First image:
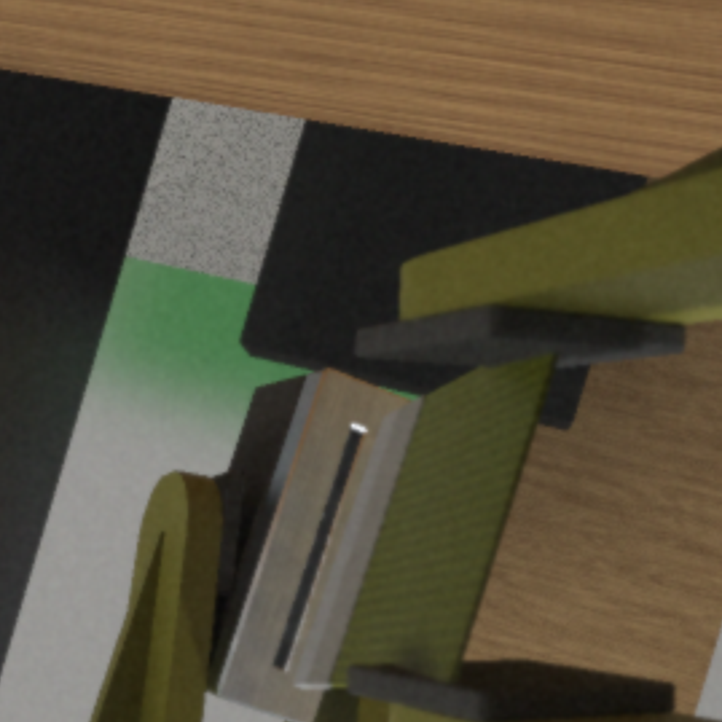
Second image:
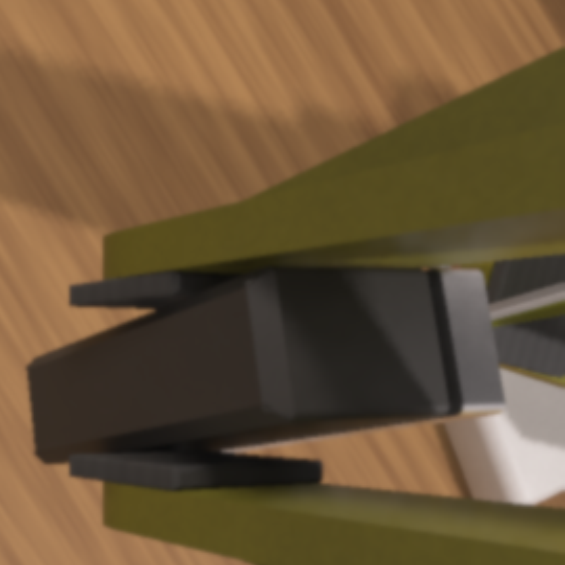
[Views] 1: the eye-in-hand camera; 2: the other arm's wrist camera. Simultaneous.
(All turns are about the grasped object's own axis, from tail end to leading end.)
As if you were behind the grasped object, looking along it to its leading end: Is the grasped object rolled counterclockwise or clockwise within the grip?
clockwise

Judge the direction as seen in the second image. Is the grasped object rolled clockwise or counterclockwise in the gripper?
counterclockwise

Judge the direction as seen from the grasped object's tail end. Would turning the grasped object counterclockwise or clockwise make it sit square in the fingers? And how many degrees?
counterclockwise, 21°

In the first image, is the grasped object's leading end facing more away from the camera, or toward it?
away

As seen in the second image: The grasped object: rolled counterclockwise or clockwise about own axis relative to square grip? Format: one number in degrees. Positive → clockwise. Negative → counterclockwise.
-21
